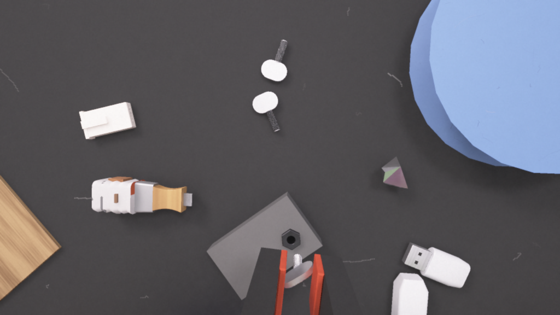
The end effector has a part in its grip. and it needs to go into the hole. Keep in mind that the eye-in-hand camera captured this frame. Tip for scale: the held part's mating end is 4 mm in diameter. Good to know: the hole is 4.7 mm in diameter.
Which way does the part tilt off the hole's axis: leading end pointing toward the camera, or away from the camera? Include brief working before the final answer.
Leading end at [297, 258]
20 mm back along its center line: [298, 277]
If it were straight, that would be at [298, 279]
The difference has a component of 2.3 px toward the camera
At about 2.45 px/mm, that's 2.3 / 2.45 = 0.9 mm
Its tail end leans asin(0.9 / 20) = 3° that way, so its leading end points away from the camera
Answer: away

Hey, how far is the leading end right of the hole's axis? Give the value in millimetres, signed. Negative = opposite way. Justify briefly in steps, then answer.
Leading end at [297, 258], hole at [291, 240]
Gap along the axis ≈ 22.5 mm
Pushed straight in, it lands at [297, 240]
Its miss has a component of 6.2 px right
Scale that way ≈ 1.82 px/mm
Offset = 6.2 / 1.82 = 3.4 mm
Answer: 3.4

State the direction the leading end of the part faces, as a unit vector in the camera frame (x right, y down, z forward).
[0.05, -0.01, 1.00]

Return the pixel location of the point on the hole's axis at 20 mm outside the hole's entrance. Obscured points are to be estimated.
[290, 255]

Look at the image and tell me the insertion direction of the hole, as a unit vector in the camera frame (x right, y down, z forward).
[0.05, -0.06, 1.00]

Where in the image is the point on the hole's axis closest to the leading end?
[290, 257]
